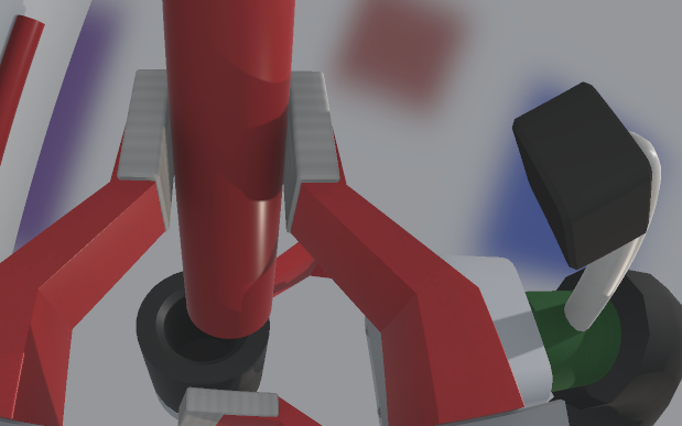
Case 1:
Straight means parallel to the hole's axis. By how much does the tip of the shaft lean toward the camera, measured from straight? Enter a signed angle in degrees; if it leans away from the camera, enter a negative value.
7°
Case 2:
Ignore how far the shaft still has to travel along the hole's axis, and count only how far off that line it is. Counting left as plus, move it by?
8 mm
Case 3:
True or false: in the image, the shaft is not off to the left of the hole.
True
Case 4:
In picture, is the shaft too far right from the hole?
Yes
